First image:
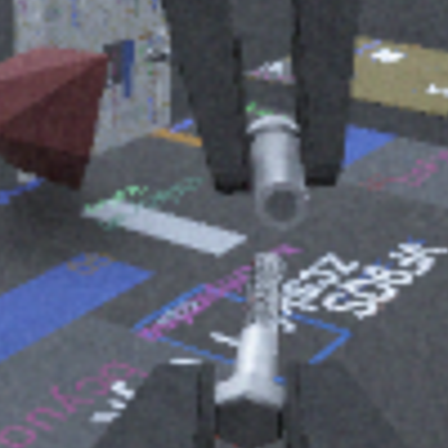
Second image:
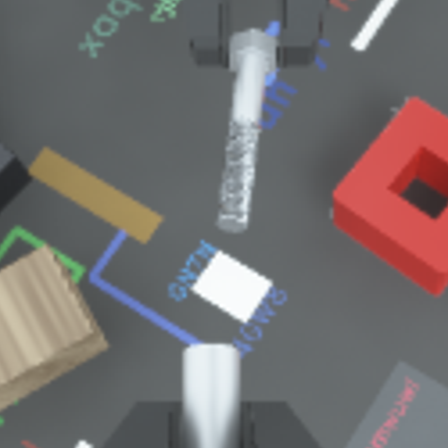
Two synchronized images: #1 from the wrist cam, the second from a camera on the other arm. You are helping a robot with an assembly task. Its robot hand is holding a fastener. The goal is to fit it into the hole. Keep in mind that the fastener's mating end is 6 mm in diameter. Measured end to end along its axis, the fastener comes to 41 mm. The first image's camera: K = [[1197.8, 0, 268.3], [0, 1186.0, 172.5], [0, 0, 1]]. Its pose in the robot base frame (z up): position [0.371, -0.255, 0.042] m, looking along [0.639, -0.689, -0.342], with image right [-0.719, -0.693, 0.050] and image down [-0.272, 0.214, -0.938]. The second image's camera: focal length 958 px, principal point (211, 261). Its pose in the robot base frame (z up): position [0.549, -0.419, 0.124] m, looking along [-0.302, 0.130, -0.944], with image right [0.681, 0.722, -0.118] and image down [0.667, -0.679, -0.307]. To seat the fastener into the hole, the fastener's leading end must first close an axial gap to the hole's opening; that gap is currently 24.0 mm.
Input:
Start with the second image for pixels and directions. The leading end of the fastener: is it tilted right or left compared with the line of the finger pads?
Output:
Left
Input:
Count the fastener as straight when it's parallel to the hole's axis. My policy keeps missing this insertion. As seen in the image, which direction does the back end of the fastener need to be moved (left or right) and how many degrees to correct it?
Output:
Left, 7 degrees
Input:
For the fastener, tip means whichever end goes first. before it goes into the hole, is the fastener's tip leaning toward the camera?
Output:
yes
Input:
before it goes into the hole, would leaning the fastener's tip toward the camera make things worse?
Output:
yes
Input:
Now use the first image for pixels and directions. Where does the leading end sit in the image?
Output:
(268, 266)
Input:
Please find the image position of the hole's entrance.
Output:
(282, 205)
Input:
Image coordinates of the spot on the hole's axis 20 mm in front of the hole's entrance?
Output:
(289, 254)
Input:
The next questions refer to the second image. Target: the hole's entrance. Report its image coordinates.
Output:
(211, 351)
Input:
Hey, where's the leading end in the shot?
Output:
(232, 225)
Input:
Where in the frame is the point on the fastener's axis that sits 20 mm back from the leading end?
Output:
(243, 133)
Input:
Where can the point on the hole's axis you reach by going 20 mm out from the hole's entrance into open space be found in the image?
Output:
(211, 245)
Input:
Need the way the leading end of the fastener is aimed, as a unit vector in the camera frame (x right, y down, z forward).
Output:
[-0.12, 0.91, -0.41]
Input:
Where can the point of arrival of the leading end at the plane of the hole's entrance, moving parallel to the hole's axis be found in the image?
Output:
(233, 351)
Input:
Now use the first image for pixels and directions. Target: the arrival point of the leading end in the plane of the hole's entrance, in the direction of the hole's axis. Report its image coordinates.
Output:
(261, 207)
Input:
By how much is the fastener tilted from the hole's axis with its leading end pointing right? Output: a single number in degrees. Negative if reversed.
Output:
7
